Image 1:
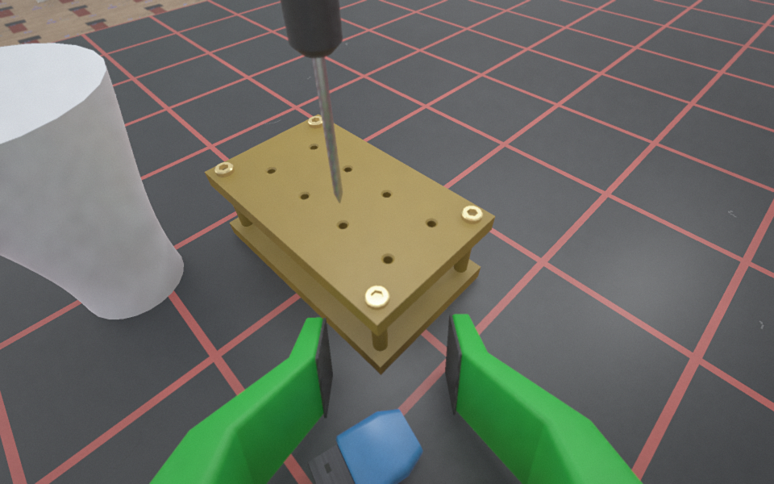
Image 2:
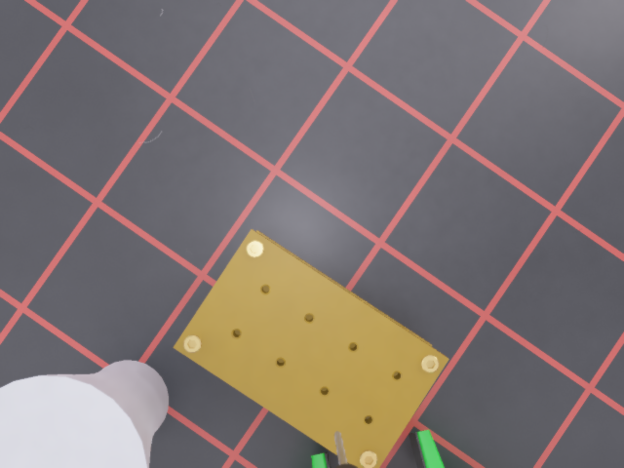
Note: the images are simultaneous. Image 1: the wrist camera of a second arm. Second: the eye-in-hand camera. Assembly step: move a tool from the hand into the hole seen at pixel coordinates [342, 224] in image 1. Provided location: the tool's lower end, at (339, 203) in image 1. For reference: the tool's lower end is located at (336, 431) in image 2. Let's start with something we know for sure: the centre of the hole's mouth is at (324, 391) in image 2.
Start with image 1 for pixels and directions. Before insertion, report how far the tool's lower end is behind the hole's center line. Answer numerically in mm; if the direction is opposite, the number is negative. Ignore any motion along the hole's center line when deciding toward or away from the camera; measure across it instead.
-9.4

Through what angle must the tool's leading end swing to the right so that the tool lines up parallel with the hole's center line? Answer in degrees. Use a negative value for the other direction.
0.3

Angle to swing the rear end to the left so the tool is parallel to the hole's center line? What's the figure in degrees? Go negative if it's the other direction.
0.3

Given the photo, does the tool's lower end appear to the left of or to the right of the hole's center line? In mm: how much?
right, 0.1 mm

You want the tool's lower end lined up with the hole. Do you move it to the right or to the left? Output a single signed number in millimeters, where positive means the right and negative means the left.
-0.1
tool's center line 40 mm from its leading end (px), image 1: (316, 45)
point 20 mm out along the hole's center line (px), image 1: (335, 175)
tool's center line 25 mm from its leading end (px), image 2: (342, 459)
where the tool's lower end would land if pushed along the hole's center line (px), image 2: (333, 414)
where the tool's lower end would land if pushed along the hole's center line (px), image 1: (346, 246)
